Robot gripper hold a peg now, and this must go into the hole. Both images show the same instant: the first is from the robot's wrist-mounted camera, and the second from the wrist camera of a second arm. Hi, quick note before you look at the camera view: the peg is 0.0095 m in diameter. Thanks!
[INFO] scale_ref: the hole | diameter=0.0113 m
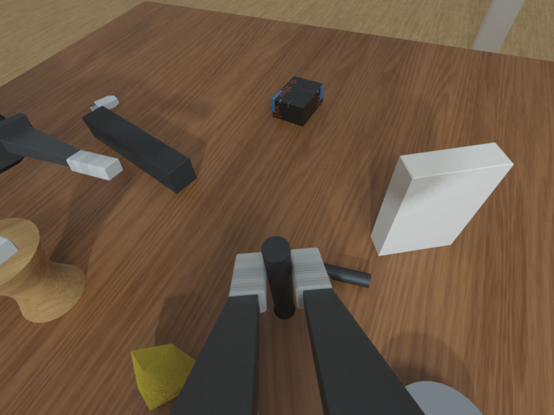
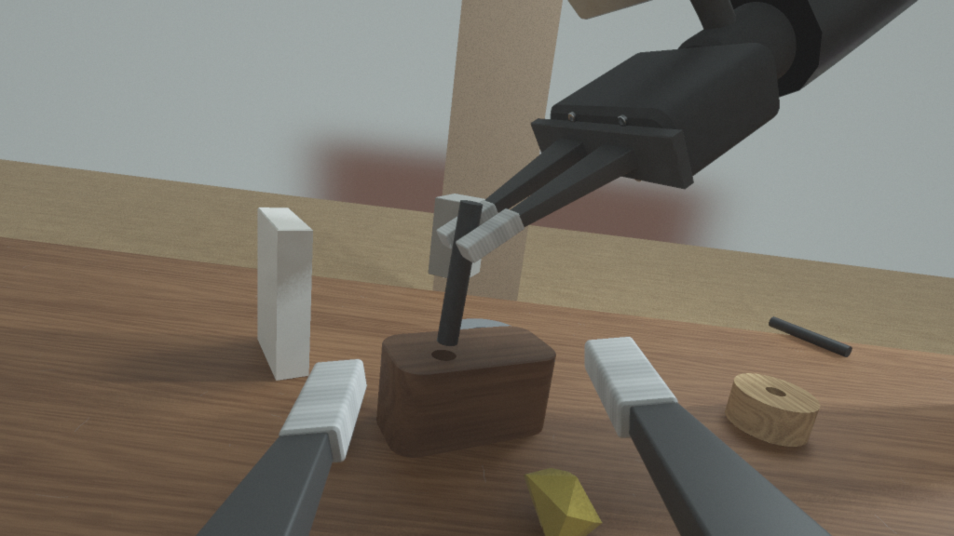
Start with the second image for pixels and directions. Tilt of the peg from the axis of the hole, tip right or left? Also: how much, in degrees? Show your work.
Tip at (447, 341)
50 mm back along its center line: (466, 232)
If it were straight, that would be at (459, 231)
The difference has a component of 6.7 px right
At about 2.4 px/mm, that's 6.7 / 2.4 = 2.8 mm
Its tail end leans asin(2.8 / 50) = 3° that way, so its tip points left
=> Left, 3°

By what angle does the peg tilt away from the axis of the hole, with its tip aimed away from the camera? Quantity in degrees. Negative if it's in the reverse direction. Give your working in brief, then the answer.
If it were straight, the peg would be seen about 66° from end-on
It's seen about 66° from end-on
Its tail end leans 66 - 66 = 0°
=> 0

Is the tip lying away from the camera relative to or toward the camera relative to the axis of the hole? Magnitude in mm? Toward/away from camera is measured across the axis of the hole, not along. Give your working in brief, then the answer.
The second image: tip at (447, 341), hole at (443, 355)
The first image: tip at (284, 305), hole at (284, 308)
Let g be the gap along the axis, d the offset away from the second image's camera, and s the offset to the right in the second image
s ≈ 0.8 mm
In the second image it looks 6.1 mm out along the axis: 0.9 g + 0.43 d = 6.1
In the first image it looks 0.0 mm across the axis (right is positive): 0.89 d - 0.45 s = 0.0
Solving: g = 6.6 mm, d = 0.4 mm
=> Away, 0.4 mm
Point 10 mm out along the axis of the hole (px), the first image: (283, 301)
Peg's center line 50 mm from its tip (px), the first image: (278, 264)
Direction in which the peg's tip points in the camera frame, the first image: [0.06, 0.56, 0.83]
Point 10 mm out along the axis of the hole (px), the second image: (446, 334)
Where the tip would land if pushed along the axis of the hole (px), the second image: (445, 354)
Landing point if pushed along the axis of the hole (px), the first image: (284, 310)

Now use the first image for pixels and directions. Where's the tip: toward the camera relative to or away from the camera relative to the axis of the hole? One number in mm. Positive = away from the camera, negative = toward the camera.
-0.9
